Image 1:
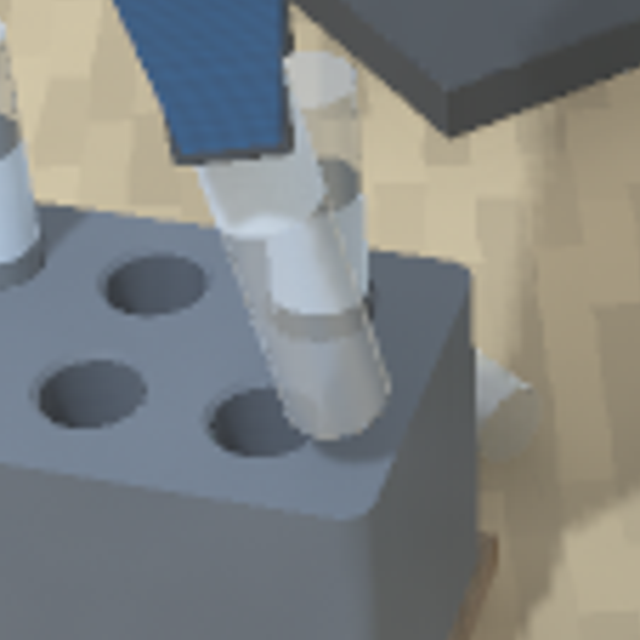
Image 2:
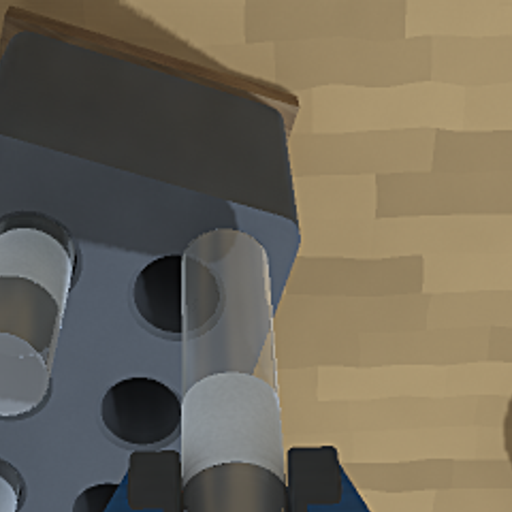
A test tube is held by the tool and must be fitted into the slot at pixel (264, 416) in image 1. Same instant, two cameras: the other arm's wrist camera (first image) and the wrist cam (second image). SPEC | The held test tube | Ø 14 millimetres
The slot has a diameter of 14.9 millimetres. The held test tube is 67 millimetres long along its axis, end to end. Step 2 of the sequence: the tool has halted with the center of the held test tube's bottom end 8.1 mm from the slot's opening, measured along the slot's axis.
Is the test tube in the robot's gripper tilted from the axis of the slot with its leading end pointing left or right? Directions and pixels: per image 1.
right

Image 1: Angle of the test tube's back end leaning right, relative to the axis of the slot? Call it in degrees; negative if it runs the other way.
-12
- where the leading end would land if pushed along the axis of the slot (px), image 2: [224, 239]
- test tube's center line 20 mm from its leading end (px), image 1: [299, 287]

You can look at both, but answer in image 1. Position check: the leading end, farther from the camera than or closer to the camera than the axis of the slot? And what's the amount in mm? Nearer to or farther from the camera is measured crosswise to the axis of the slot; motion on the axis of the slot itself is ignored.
9 mm closer

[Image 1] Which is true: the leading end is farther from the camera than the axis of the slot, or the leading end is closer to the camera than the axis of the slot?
closer
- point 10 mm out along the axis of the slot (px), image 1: [259, 357]
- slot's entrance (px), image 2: [176, 297]
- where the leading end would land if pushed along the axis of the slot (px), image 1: [344, 453]

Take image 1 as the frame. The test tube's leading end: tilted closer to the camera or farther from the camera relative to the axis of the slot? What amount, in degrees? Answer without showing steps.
0°
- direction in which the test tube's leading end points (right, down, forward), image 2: [-0.05, -0.77, 0.64]
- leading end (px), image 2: [224, 261]
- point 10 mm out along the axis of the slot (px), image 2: [175, 326]
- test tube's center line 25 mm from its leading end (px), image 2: [229, 366]
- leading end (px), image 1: [340, 406]

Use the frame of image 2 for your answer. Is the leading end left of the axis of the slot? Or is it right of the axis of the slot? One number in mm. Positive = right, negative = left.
+8

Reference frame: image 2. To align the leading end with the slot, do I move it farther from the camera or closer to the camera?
farther

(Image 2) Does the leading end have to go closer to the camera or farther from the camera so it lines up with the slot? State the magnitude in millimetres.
11 mm farther
